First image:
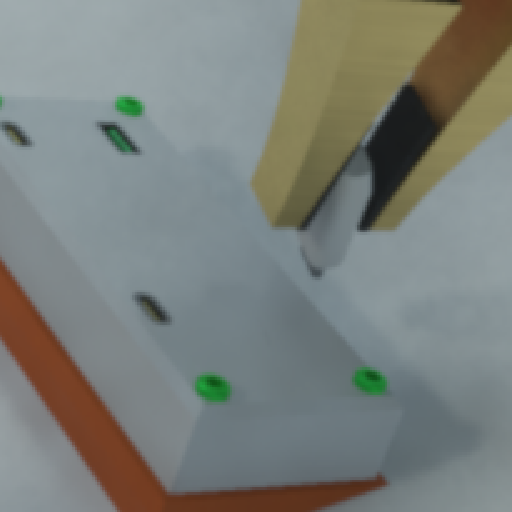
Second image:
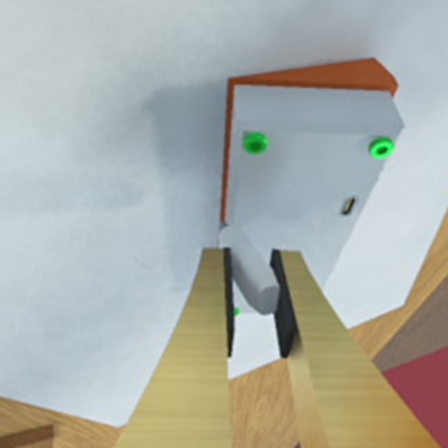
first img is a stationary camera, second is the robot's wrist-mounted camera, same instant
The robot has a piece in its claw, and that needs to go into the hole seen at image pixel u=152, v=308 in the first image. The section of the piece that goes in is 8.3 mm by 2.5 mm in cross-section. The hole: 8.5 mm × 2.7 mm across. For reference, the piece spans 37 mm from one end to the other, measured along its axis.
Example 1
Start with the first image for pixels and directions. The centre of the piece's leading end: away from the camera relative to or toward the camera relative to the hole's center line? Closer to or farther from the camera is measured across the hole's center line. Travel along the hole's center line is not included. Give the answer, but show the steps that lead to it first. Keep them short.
The first image: tip at [310, 262], hole at [152, 308]
The second image: tip at [222, 231], hole at [348, 206]
Let g be the gap along the axis, d the offset away from the first image's camera, and s the offset to the right in the first image
s ≈ 25.5 mm
In the first image it looks 18.9 mm out along the axis: 0.88 g + 0.48 d - 0.02 s = 18.9
In the second image it looks -41.3 mm across the axis (right is positive): -0.9 d - 0.43 s = -41.3
Solving: g = 3.7 mm, d = 33.7 mm
Answer: away
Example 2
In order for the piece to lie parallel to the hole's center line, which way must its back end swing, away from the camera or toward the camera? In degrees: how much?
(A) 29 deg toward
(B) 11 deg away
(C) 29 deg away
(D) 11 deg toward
C
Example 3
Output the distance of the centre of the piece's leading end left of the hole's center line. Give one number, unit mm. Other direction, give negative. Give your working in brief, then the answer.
Tip at [310, 262], hole at [152, 308]
Gap along the axis ≈ 3.6 mm
Pushed straight in, it lands at [305, 277]
Its miss has a component of 132.6 px right
Scale that way ≈ 5.2 px/mm
Offset = 132.6 / 5.2 = 25.5 mm
Answer: -25.5
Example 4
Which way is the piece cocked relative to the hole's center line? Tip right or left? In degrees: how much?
right, 1 deg
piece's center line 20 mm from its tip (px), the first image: [332, 205]
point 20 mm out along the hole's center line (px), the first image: [184, 216]
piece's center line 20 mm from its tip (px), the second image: [245, 265]
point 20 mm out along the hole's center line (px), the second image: [362, 258]
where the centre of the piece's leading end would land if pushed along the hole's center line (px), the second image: [222, 223]
